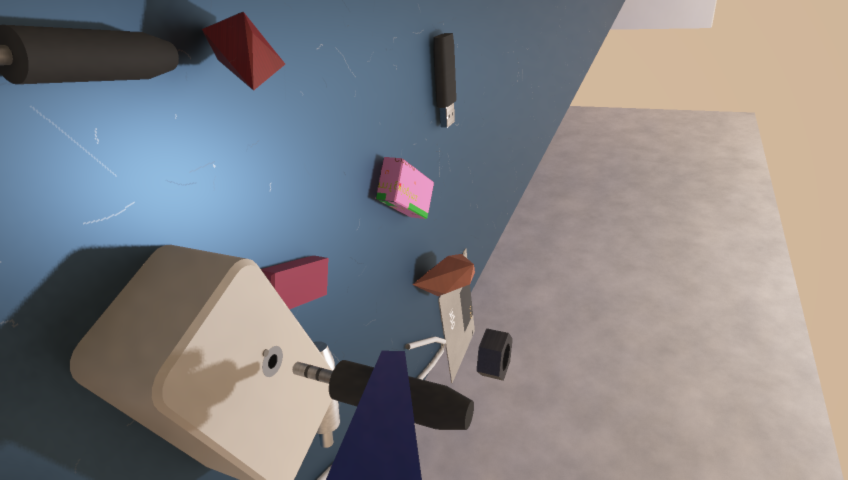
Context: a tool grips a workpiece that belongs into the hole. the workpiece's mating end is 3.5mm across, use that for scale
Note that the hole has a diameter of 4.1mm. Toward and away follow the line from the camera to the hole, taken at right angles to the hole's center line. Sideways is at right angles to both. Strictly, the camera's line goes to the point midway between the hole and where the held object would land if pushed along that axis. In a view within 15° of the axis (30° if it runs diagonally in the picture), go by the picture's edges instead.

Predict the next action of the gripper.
It's lined up and straight, so guide it straight in.

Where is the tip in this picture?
(295, 367)

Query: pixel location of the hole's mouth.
(272, 361)

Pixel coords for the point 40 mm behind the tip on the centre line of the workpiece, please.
(432, 404)

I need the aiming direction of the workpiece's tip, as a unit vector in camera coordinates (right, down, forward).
[-0.92, -0.13, 0.38]

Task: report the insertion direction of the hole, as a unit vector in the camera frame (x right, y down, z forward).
[-0.92, -0.13, 0.38]

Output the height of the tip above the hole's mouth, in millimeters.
7.5 mm

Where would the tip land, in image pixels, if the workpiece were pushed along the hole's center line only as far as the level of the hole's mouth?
(272, 361)

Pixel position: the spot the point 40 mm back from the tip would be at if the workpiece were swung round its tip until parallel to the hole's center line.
(432, 404)

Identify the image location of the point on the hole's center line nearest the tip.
(295, 367)

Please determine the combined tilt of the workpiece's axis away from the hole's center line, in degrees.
0.1°
